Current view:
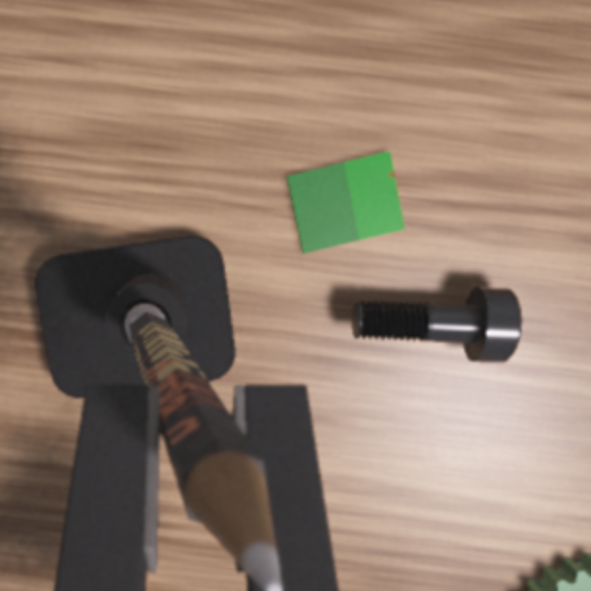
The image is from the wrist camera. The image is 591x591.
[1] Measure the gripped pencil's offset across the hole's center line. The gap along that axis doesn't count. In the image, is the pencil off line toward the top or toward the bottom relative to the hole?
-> Toward the top
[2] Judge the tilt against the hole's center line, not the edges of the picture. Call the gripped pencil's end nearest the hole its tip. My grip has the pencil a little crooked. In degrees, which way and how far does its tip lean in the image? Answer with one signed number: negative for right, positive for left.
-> 8°
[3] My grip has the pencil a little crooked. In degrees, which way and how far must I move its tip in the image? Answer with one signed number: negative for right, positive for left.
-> -8°
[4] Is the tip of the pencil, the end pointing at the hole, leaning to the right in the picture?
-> No
